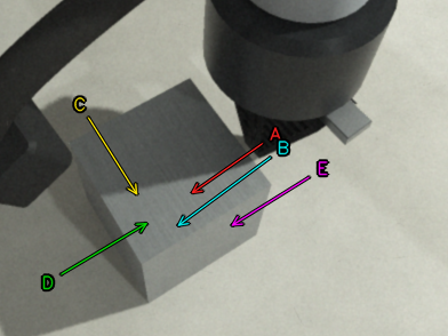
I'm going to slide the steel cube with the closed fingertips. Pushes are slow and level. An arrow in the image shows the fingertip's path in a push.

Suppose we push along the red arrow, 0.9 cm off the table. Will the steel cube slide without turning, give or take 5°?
Yes.
